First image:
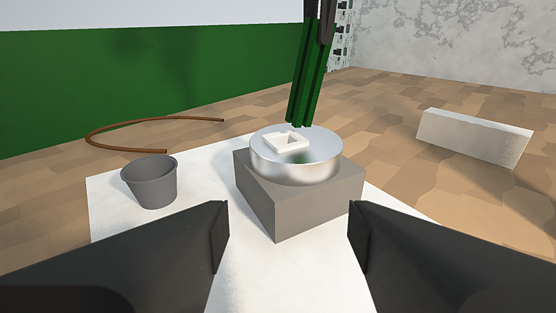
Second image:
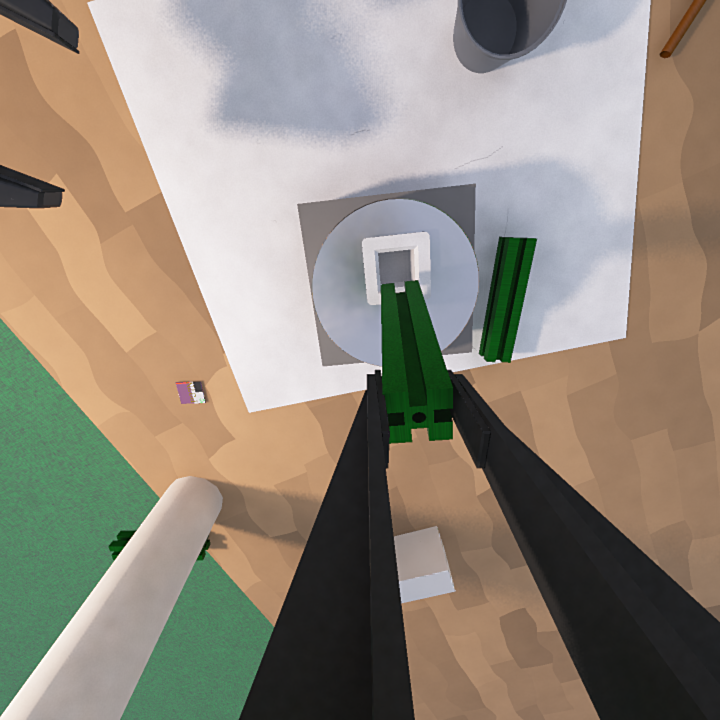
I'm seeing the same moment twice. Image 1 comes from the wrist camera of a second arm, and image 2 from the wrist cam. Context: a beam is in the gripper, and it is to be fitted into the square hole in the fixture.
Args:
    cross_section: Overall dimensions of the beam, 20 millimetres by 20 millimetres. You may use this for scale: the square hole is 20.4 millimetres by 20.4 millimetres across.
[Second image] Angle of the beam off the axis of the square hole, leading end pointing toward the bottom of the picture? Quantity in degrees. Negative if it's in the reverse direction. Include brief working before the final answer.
Leading end at (400, 299)
50 mm back along its center line: (407, 343)
If it were straight, that would be at (414, 324)
The difference has a component of 19.7 px toward the bottom of the picture
At about 2.32 px/mm, that's 19.7 / 2.32 = 8.5 mm
Its tail end leans asin(8.5 / 50) = 10° that way, so its leading end points toward the top of the picture
Final answer: -10

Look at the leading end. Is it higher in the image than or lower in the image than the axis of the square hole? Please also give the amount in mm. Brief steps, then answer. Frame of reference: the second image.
Leading end at (400, 299), square hole at (397, 269)
Gap along the axis ≈ 13.9 mm
Pushed straight in, it lands at (398, 295)
Its miss has a component of 25.2 px toward the bottom of the picture
Scale that way ≈ 1.76 px/mm
Offset = 25.2 / 1.76 = 14.3 mm
Final answer: 14.3 mm lower

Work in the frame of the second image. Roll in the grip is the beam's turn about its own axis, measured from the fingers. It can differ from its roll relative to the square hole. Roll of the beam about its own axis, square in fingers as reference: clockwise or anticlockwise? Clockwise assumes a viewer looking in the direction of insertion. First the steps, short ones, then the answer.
Across its leading end, its midline runs from (382, 301) to (419, 297)
Square in the fingers, that would run from (382, 299) to (419, 300)
So it's rolled about 8° anticlockwise
Final answer: Anticlockwise

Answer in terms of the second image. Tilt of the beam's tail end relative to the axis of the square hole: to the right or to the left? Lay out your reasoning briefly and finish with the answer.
Leading end at (400, 299)
50 mm back along its center line: (407, 343)
If it were straight, that would be at (414, 324)
The difference has a component of 5.7 px to the left
At about 2.42 px/mm, that's 5.7 / 2.42 = 2.4 mm
Its tail end leans asin(2.4 / 50) = 3° that way, so its leading end points to the right
Final answer: Left

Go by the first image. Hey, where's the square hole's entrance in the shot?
(285, 138)

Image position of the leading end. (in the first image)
(297, 123)

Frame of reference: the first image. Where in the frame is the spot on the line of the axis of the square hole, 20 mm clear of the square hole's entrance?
(285, 120)

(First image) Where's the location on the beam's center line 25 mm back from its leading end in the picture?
(303, 100)

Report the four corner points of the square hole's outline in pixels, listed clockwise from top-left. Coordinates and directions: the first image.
(272, 136), (288, 132), (298, 140), (281, 144)

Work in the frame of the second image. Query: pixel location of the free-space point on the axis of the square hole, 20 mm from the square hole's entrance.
(401, 274)

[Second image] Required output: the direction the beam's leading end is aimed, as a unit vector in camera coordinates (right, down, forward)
[0.05, -0.52, 0.85]

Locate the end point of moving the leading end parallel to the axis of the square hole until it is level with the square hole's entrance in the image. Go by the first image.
(297, 135)
